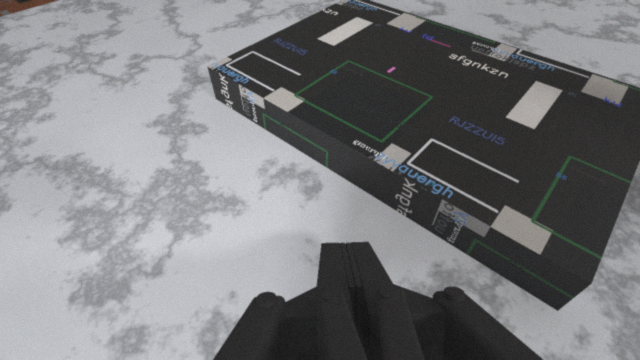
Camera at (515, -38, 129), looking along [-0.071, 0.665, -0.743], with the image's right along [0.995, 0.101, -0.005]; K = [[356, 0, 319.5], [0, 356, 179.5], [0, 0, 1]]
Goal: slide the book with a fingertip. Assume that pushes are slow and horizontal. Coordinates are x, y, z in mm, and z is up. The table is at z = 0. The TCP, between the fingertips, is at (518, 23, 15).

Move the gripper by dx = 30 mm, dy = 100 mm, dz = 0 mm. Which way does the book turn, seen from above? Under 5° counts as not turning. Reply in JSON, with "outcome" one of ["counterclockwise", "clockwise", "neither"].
{"outcome": "neither"}

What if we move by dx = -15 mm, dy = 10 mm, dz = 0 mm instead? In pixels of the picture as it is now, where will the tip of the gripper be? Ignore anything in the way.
(305, 240)
